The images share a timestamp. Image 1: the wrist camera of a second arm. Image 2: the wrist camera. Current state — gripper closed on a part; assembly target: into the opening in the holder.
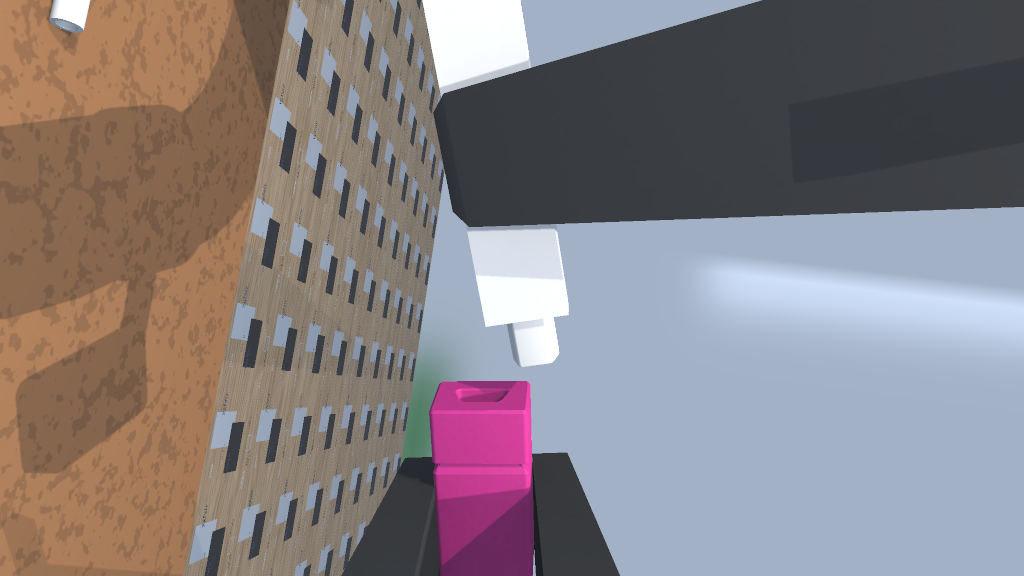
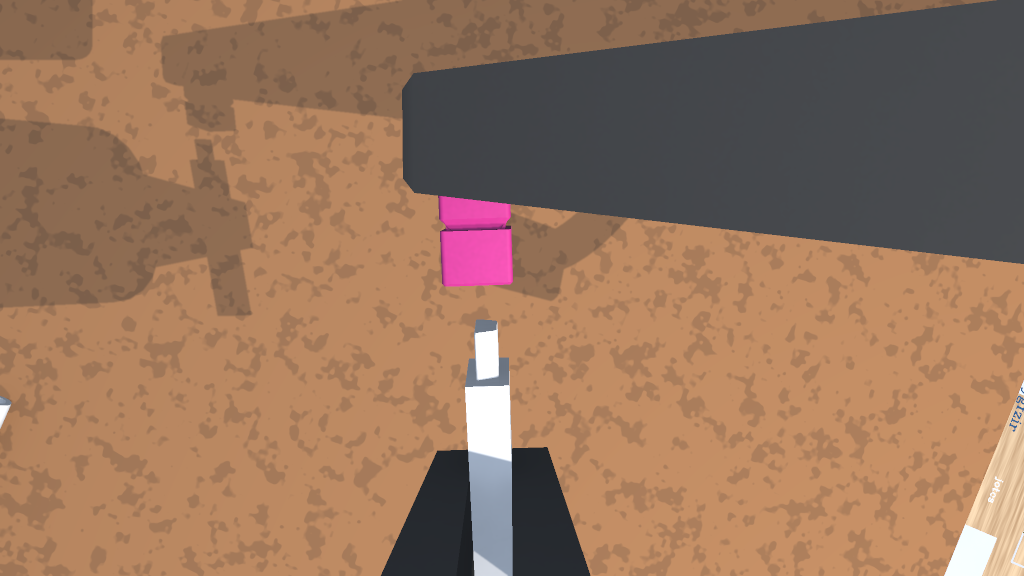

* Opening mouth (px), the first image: (481, 395)
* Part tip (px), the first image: (536, 360)
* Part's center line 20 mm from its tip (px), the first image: (512, 224)
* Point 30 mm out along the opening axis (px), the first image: (471, 192)
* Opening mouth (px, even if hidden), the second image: (479, 280)
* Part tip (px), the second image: (486, 325)
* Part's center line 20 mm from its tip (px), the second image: (491, 448)
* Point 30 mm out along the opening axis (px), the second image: (486, 463)
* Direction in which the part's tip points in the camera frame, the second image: [-0.03, -0.97, -0.26]
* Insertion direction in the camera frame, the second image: [-0.03, -0.99, -0.12]
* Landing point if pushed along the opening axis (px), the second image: (484, 286)
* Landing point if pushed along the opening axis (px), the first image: (537, 398)
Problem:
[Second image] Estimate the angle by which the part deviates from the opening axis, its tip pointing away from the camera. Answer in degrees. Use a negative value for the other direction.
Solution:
-8.1
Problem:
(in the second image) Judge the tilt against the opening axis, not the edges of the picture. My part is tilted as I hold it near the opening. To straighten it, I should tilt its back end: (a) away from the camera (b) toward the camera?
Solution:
b
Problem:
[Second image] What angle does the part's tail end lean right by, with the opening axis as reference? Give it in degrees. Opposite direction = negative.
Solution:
0.2
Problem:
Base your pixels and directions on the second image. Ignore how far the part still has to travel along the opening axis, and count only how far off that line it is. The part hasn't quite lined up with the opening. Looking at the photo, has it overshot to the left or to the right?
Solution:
It has overshot to the right.
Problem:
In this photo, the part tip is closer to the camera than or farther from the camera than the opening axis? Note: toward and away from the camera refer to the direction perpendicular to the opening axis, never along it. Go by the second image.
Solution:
Closer
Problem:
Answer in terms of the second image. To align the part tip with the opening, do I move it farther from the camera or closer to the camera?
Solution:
Farther
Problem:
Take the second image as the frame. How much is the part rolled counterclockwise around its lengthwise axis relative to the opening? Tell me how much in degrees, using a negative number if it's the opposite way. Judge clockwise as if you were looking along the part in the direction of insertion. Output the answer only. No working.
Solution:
0.0
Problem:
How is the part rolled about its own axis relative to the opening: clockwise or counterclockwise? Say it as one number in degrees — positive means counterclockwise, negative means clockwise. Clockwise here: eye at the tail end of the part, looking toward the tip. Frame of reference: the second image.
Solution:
0.0
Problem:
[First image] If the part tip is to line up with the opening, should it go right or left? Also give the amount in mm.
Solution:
8 mm left
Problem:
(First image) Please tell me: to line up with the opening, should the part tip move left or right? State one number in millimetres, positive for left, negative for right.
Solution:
8
